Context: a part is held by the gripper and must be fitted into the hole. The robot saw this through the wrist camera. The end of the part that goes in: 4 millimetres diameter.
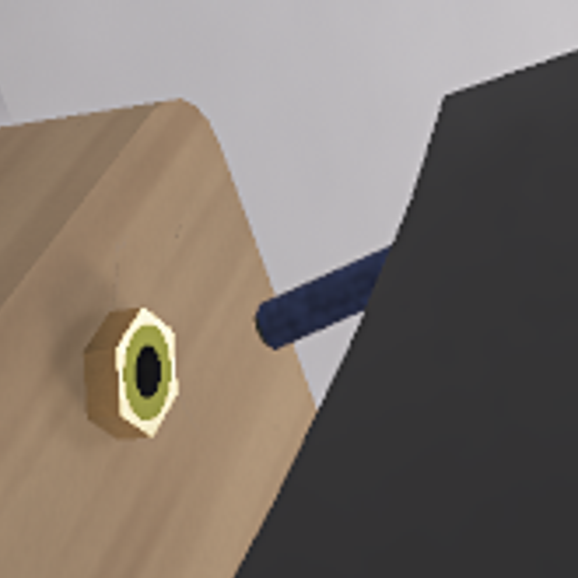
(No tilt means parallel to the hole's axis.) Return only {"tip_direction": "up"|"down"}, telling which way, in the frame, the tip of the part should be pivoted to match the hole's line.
{"tip_direction": "up"}
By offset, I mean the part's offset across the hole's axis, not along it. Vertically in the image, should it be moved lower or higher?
Lower
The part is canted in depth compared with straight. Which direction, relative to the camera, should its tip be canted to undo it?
Away from the camera
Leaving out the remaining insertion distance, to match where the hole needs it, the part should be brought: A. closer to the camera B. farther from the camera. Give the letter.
B
